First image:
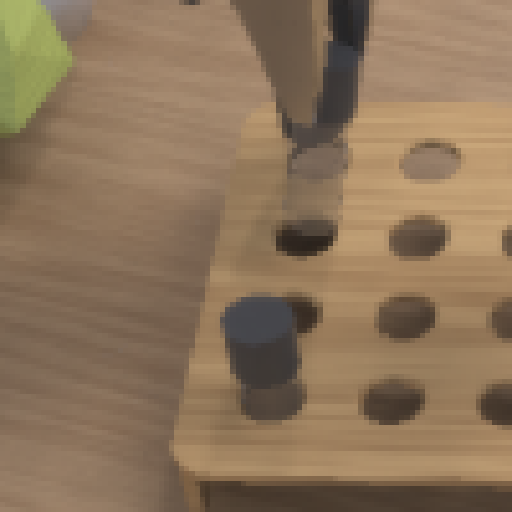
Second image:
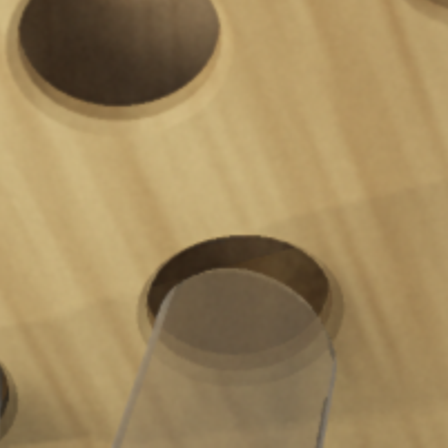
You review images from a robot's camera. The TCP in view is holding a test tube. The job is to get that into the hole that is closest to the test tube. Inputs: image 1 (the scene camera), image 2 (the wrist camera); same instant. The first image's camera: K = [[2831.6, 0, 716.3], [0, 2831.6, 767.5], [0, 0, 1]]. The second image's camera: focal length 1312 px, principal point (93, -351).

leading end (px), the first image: (311, 224)
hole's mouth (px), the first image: (304, 234)
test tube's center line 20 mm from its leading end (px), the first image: (319, 140)
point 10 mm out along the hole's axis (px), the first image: (298, 199)
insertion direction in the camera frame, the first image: [0.02, 0.60, 0.80]
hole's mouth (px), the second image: (240, 312)
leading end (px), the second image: (247, 336)
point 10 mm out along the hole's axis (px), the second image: (256, 444)
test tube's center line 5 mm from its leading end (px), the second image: (232, 395)
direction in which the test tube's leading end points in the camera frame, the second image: [0.31, -0.29, 0.91]
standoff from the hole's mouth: 3.9 mm
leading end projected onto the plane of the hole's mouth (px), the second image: (241, 288)
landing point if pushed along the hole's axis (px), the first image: (313, 237)
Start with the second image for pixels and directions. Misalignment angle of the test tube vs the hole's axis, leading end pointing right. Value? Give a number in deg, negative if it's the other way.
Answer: 17
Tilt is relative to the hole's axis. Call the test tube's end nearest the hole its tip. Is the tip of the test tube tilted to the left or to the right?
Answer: The tip is tilted to the right.
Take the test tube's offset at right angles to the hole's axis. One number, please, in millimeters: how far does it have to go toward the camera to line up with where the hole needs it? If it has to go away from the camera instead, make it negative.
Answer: -2.3 mm
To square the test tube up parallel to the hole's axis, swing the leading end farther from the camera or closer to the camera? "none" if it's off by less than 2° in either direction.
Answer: closer
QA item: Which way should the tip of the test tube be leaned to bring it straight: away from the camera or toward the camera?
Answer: The tip should be leaned 7° toward the camera.
